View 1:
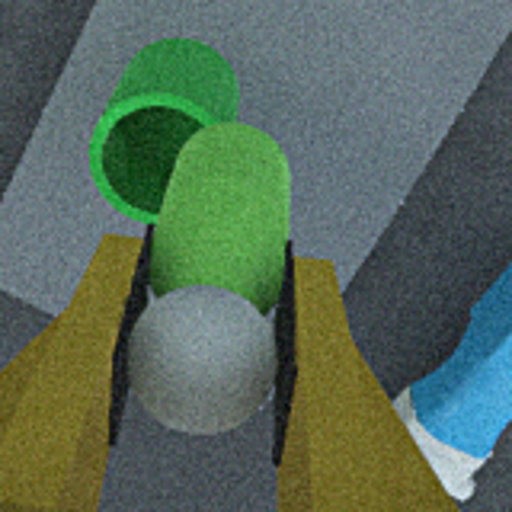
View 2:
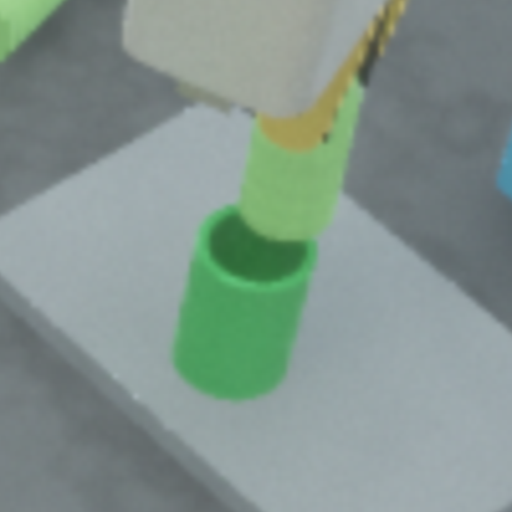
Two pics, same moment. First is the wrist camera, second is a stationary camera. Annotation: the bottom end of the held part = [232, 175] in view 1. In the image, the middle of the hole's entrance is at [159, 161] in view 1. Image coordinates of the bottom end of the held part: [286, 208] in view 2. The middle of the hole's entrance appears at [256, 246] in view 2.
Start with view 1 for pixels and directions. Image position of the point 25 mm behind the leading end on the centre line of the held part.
[219, 253]
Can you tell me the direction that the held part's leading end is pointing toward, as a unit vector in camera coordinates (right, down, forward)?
[0.04, -0.24, 0.97]
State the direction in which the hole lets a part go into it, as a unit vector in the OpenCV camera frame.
[0.02, -0.27, 0.96]
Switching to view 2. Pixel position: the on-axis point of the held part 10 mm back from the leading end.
[294, 169]
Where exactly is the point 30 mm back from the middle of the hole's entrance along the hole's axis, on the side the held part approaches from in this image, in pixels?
[286, 126]
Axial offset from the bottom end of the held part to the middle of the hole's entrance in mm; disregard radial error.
0 mm
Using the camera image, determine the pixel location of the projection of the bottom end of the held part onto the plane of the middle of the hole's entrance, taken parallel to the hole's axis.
[285, 209]
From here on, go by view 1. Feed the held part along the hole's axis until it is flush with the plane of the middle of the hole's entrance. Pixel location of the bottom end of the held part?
[232, 174]
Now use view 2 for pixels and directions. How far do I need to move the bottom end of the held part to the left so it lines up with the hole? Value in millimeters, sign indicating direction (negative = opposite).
3
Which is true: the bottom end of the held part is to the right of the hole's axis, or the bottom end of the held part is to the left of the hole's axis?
Right
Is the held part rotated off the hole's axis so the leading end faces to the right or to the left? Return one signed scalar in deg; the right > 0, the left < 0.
2
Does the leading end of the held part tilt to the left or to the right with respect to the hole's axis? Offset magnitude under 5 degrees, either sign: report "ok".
ok
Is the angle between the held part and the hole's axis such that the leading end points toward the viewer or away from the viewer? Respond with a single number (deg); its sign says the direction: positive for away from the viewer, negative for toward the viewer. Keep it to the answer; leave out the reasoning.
1
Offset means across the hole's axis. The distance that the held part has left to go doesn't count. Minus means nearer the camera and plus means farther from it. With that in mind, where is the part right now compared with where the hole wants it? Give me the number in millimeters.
+10 mm
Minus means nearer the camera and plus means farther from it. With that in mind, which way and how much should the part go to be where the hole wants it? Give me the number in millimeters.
-10 mm
